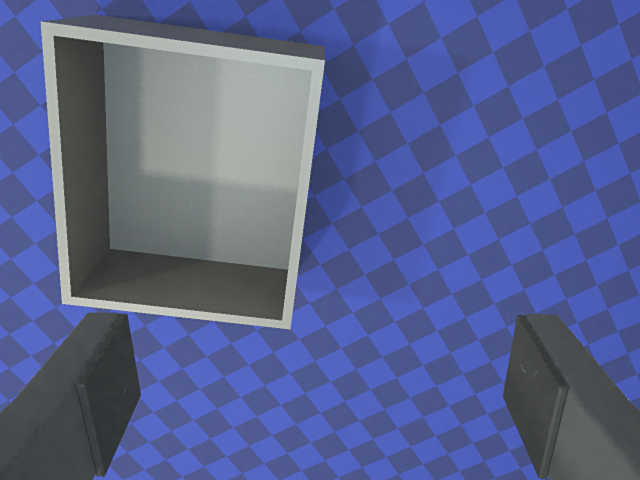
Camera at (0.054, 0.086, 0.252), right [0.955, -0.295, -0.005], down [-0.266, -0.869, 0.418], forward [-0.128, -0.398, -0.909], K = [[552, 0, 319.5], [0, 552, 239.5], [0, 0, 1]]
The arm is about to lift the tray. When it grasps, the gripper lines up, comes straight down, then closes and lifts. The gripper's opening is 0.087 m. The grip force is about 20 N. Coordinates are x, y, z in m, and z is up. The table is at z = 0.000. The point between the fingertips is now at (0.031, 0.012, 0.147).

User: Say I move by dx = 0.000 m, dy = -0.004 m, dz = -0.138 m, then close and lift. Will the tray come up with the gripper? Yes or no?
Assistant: Yes
